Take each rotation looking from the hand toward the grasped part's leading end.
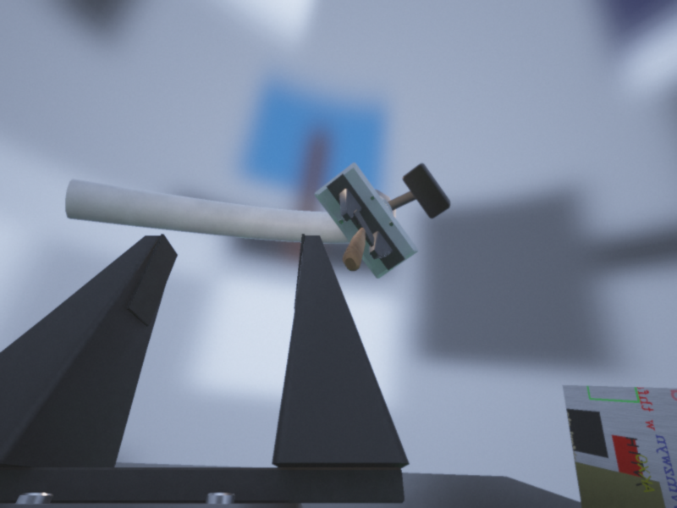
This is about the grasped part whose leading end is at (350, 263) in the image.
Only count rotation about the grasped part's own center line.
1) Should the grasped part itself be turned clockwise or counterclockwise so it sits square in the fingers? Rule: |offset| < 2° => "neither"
Clockwise
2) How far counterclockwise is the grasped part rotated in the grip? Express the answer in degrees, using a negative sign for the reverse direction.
6
